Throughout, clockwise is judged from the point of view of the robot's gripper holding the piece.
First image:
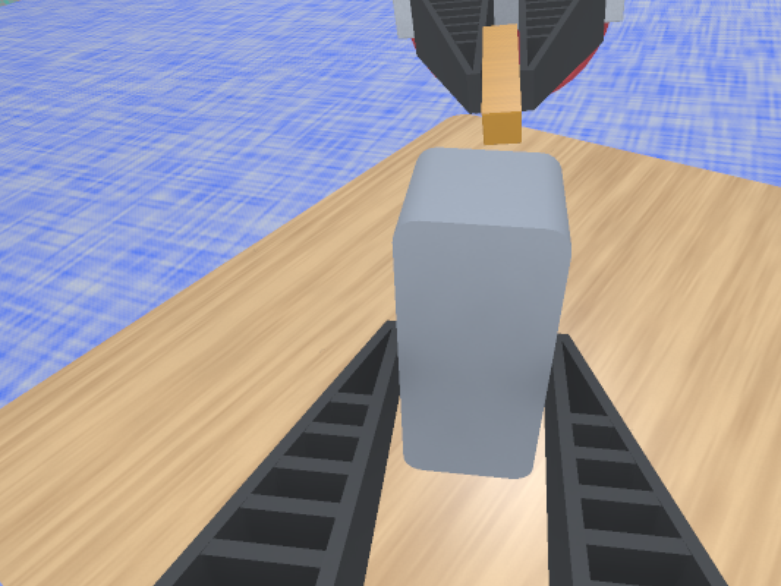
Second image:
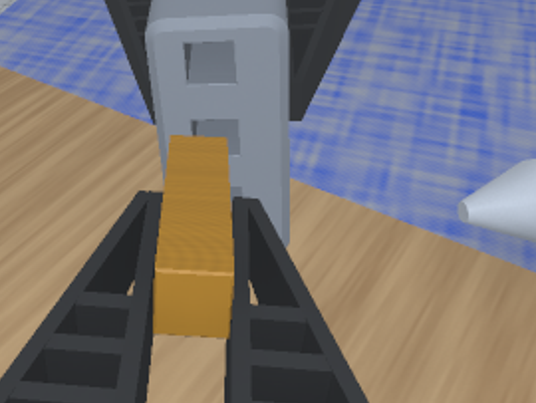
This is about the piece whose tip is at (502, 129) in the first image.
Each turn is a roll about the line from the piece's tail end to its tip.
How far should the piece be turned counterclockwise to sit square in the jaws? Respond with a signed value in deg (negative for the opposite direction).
-0.2
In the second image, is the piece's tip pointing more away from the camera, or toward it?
away
